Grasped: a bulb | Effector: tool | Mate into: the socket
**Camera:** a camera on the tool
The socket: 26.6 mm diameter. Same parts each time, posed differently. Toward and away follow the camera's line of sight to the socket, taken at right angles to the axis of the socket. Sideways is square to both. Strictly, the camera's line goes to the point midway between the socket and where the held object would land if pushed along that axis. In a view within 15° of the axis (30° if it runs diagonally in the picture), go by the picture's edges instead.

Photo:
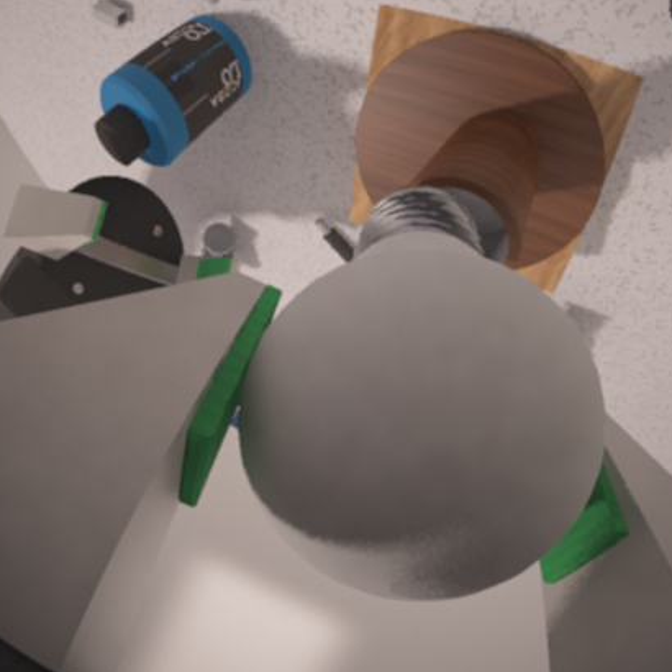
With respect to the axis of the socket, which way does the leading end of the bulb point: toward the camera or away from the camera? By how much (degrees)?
Away, 16°

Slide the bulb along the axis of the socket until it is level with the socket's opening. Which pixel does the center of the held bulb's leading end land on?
[428, 224]

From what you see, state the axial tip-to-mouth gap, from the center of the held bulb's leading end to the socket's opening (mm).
7 mm

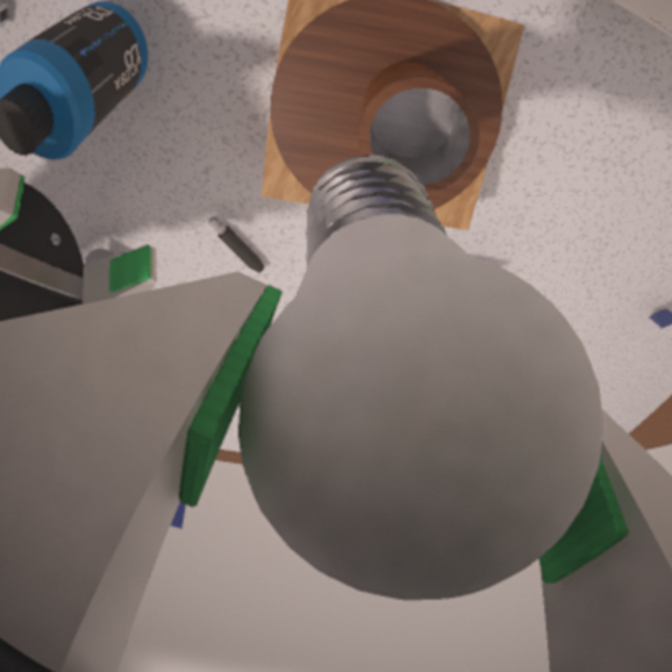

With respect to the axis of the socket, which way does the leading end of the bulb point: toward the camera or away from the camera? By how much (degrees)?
Toward, 6°

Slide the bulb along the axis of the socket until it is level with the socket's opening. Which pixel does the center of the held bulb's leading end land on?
[369, 170]

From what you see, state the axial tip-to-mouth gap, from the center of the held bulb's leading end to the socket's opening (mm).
26 mm

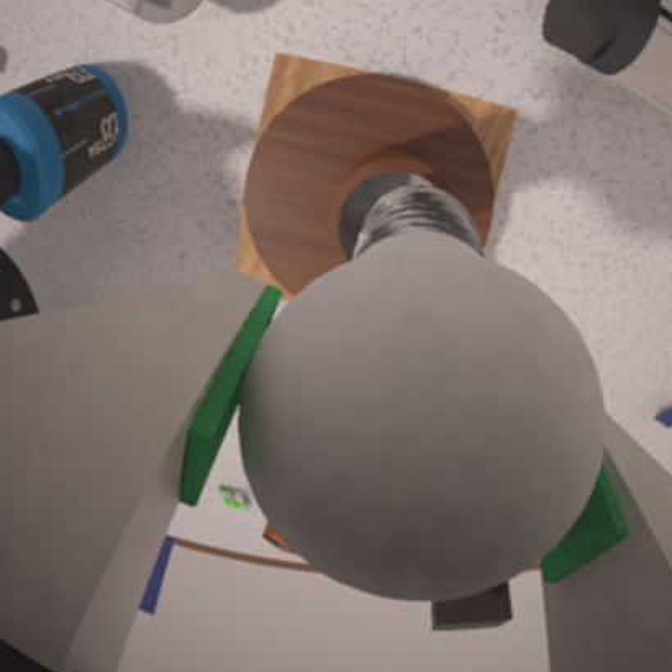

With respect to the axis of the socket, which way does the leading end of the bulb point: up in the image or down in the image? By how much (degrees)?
Up, 10°

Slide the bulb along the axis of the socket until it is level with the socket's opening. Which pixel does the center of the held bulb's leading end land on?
[417, 234]

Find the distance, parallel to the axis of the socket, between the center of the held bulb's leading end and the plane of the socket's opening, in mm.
Unclear when looking along the axis: about 3 to 14 mm. A look from the side would settle it.

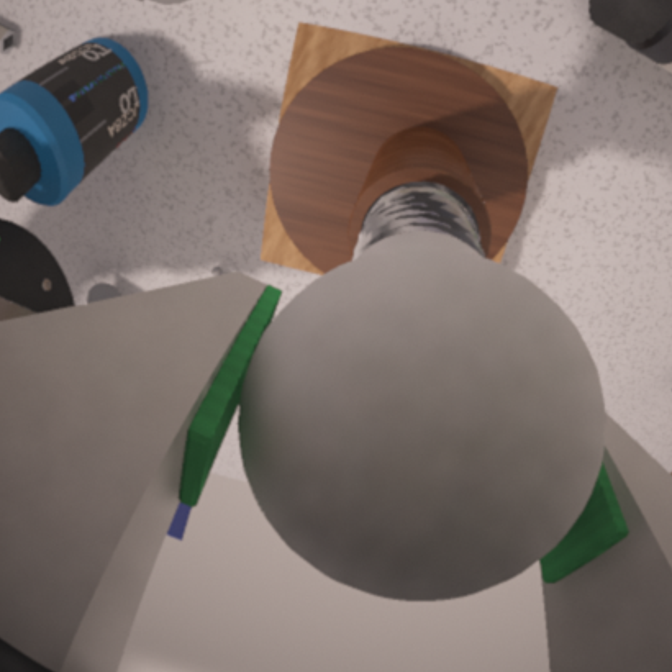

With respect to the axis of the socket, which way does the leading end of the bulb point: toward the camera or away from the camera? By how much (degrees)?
0°

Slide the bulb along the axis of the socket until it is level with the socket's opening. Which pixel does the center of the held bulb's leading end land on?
[418, 238]

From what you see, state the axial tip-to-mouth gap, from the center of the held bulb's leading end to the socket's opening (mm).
0 mm

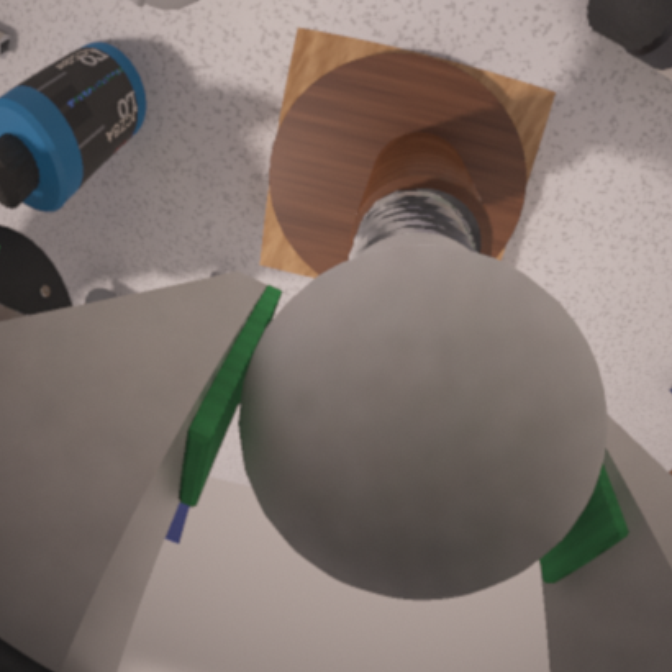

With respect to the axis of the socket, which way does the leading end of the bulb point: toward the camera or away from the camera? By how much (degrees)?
Away, 1°

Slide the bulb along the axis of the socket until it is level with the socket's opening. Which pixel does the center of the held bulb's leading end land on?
[413, 242]

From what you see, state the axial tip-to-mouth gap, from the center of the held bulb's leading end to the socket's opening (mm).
0 mm

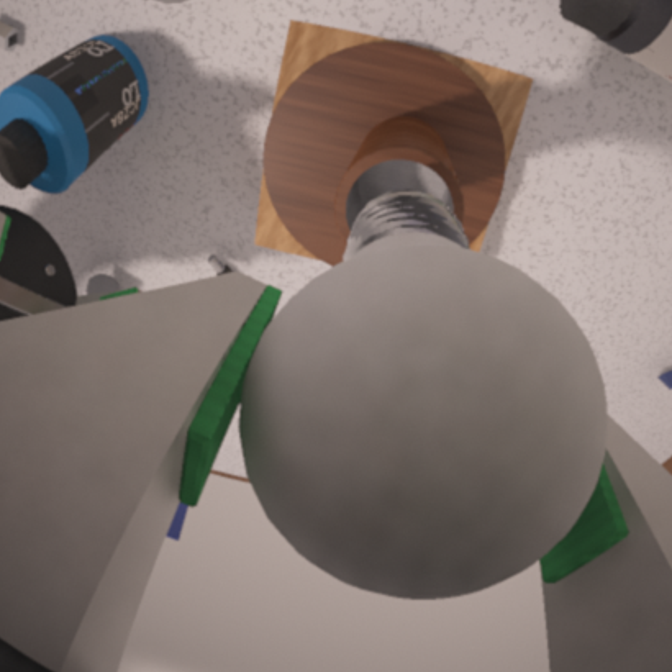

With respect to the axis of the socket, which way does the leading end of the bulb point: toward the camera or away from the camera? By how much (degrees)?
Away, 1°

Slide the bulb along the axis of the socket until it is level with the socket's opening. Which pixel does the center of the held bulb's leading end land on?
[406, 223]

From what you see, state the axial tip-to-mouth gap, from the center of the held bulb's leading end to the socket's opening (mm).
12 mm

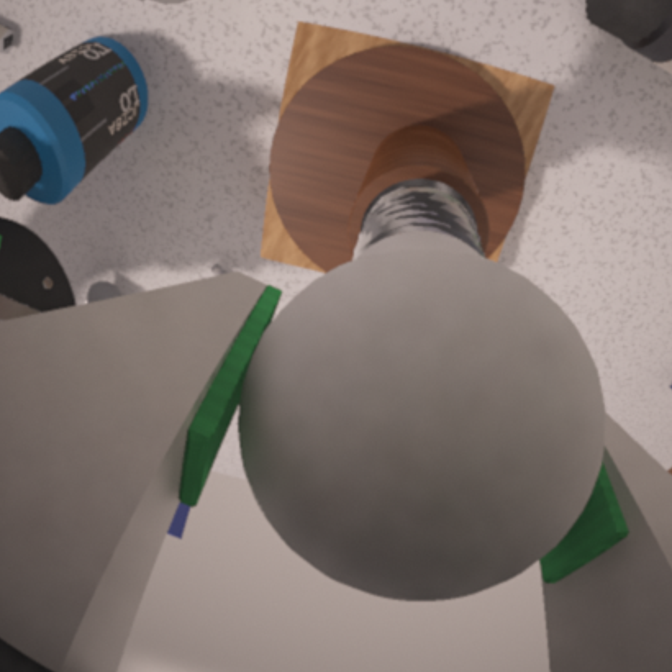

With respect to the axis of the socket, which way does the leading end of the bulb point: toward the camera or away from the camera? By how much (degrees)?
0°

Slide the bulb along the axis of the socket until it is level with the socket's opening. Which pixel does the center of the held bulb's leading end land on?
[418, 235]

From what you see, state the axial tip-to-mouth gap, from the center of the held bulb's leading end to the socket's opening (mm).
2 mm
